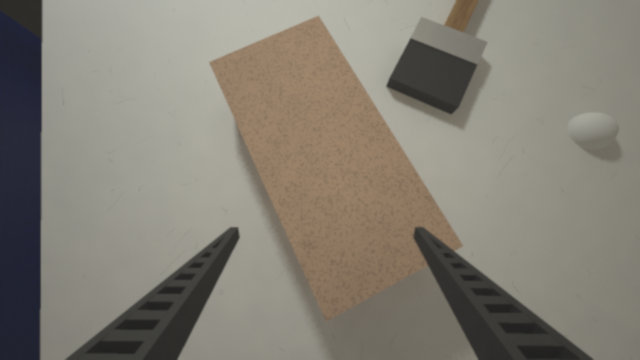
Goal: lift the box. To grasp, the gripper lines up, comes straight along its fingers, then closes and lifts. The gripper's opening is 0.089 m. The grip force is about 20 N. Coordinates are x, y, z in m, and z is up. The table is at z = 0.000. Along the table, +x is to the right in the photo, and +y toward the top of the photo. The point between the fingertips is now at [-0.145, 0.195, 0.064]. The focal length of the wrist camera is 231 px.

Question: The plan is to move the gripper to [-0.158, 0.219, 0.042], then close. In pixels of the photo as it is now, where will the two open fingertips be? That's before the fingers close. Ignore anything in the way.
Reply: [234, 193] and [375, 193]

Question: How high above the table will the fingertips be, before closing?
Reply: 0.042 m

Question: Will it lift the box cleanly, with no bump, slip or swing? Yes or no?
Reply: No

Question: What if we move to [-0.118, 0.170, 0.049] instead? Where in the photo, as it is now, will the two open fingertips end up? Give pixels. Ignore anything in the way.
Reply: [294, 278] and [457, 279]

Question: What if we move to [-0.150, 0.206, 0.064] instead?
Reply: [230, 210] and [401, 210]
